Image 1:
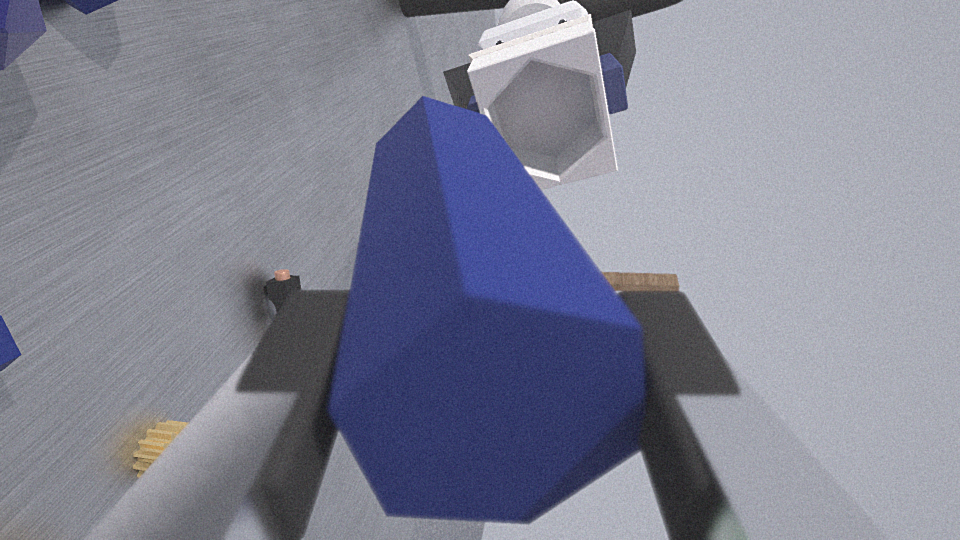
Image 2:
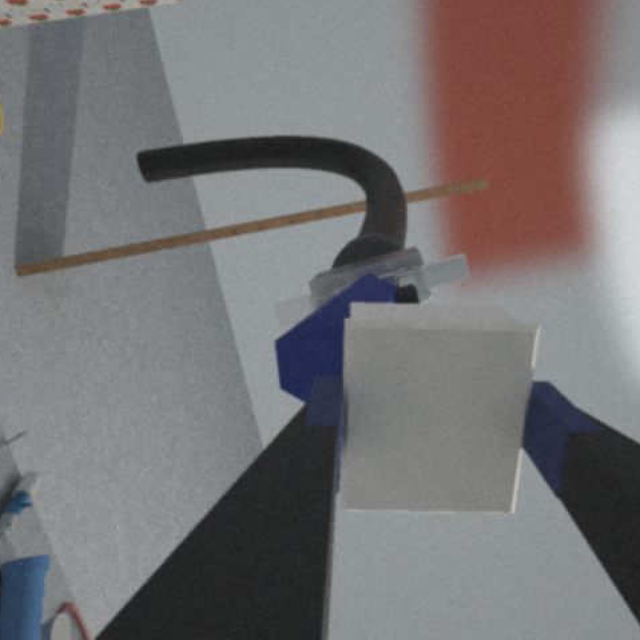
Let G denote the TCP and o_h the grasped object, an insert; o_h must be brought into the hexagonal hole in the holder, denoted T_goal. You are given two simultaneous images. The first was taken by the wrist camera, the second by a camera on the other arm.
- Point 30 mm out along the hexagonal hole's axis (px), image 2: (406, 348)
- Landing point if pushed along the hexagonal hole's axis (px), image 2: (312, 403)
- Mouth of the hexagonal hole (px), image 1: (546, 123)
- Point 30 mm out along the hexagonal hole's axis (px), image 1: (549, 155)
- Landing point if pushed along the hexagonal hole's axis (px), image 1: (453, 128)
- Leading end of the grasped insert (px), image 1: (439, 160)
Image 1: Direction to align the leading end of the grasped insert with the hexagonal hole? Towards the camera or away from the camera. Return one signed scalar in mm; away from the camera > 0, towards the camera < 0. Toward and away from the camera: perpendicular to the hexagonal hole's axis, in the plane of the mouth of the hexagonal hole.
-6.6
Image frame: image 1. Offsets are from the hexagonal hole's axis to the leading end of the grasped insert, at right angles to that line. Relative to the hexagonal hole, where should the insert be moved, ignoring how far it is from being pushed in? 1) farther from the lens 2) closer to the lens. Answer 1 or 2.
2
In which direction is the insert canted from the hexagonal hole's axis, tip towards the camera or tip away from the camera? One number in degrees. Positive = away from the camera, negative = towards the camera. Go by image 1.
+6.0
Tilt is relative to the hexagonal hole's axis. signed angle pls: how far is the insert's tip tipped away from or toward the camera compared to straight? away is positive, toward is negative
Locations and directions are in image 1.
+6.0°
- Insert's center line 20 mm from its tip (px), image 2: (333, 348)
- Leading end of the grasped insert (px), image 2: (318, 365)
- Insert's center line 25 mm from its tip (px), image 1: (446, 191)
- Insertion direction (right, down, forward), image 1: [0.08, -0.56, 0.82]
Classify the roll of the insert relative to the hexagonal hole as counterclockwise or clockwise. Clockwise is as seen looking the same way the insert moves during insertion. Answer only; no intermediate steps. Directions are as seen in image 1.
Clockwise
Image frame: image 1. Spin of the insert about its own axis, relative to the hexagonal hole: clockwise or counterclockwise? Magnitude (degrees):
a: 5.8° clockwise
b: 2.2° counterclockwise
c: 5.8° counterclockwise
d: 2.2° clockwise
a
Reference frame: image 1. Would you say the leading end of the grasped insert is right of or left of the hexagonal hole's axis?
Left
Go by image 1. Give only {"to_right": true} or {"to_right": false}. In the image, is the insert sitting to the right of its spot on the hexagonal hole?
{"to_right": false}
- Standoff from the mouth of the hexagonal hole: 30.0 mm
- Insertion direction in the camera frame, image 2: [0.01, 0.26, -0.97]
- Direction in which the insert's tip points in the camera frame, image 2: [-0.22, 0.25, -0.94]
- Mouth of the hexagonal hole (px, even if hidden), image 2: (419, 382)
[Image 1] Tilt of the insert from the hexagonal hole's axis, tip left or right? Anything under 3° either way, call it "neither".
Left
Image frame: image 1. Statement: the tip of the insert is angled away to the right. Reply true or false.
false
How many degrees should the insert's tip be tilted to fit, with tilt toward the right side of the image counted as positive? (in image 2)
13.5°
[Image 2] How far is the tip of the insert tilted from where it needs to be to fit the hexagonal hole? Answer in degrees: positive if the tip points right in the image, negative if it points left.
-13.5°
